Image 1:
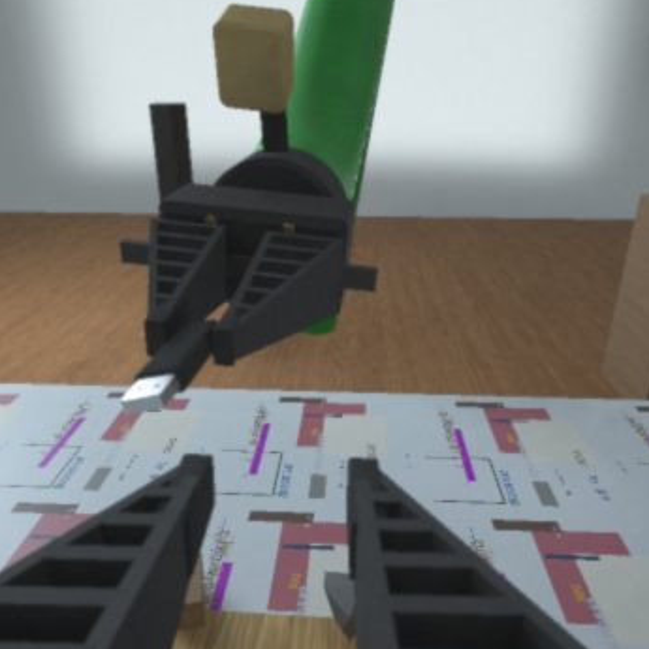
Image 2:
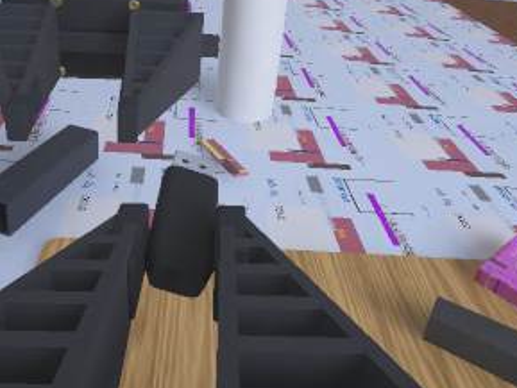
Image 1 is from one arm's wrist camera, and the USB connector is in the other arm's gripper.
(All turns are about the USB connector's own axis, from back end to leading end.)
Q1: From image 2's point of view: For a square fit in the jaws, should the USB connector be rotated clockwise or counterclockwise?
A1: Counterclockwise
